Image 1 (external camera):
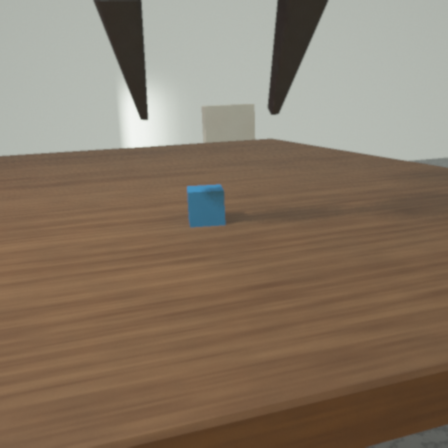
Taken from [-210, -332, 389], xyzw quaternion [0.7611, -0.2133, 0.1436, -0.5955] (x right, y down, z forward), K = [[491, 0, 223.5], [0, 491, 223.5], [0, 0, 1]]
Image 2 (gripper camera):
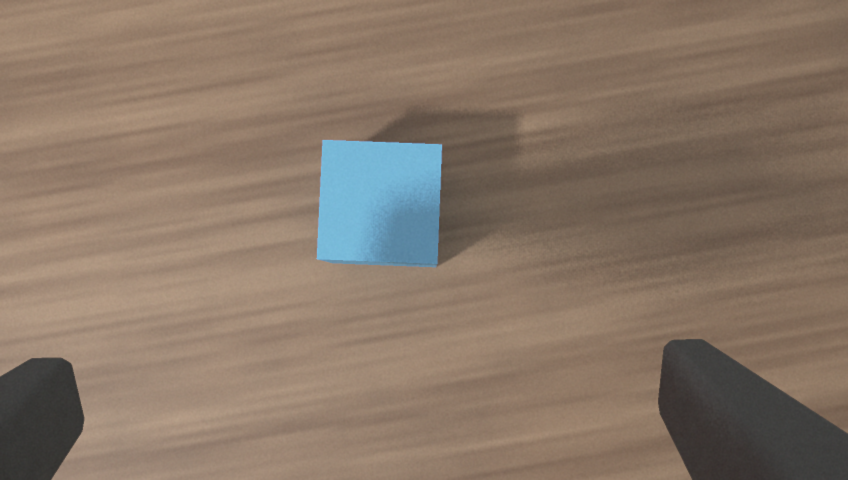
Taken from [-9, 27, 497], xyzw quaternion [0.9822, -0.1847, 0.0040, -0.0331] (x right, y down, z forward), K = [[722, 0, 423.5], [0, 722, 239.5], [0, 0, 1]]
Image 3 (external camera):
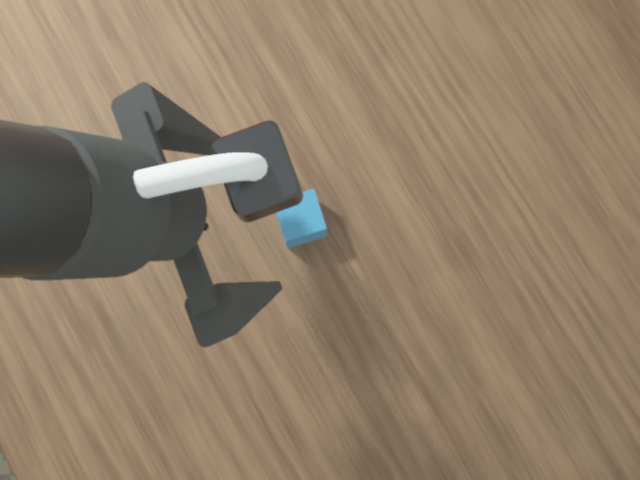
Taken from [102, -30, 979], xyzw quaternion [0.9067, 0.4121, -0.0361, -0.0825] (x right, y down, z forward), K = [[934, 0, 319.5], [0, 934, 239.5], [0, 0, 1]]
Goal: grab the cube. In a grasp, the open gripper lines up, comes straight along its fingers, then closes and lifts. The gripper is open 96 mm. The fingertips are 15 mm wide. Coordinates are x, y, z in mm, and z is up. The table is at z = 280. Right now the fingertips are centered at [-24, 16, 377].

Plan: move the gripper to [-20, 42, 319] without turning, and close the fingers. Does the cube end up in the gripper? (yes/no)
no

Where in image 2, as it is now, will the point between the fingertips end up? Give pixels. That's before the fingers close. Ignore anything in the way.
[363, 249]

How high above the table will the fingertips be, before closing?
39 mm
